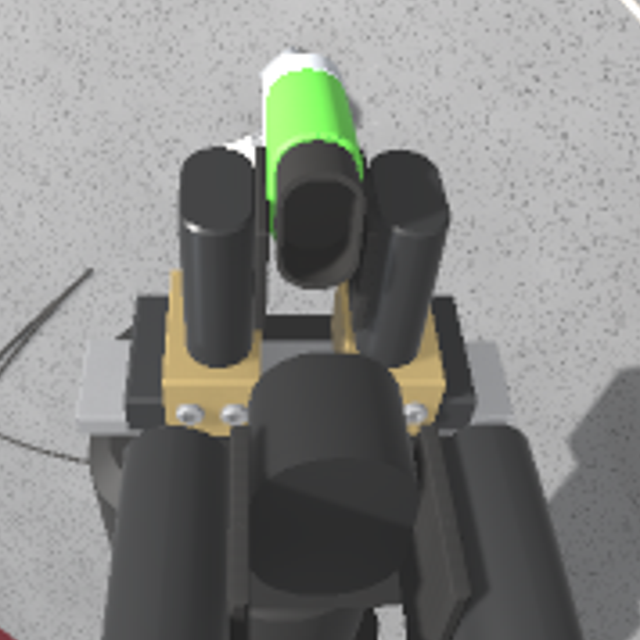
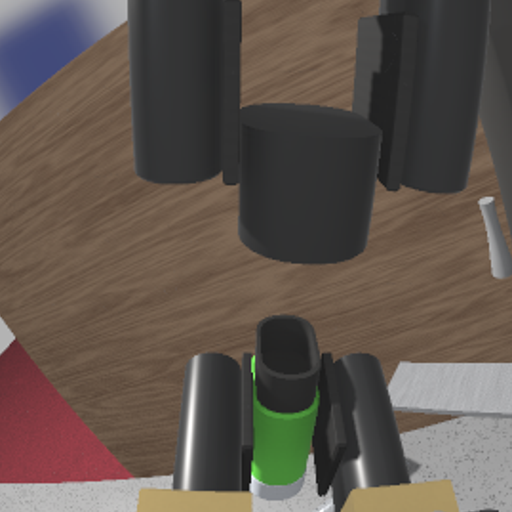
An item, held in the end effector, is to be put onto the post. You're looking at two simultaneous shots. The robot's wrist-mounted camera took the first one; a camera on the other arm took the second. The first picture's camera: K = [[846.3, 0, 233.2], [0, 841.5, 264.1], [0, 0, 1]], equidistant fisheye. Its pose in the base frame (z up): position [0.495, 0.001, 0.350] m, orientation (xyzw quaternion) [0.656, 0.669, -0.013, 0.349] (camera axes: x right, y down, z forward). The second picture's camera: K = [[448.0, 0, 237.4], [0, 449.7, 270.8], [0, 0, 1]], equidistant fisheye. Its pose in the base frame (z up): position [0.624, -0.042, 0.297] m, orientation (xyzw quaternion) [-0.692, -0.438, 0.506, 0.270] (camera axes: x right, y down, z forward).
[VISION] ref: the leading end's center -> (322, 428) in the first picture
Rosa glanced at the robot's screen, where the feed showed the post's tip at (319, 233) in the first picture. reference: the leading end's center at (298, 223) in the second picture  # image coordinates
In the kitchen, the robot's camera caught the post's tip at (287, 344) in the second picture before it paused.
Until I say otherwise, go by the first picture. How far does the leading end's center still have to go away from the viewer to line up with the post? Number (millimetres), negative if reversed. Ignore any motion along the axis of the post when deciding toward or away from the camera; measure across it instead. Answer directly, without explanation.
-8

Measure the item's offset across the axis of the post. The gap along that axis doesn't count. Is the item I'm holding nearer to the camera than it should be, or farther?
It's farther than it should be.

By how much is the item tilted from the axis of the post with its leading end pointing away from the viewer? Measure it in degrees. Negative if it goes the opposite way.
0
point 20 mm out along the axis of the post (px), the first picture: (331, 323)
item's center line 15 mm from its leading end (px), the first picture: (330, 526)
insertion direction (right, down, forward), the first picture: [0.01, -0.60, 0.80]
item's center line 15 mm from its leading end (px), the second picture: (305, 124)
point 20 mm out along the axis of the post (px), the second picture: (295, 255)
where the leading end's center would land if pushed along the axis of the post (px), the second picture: (285, 373)
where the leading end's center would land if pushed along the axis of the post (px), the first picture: (308, 281)
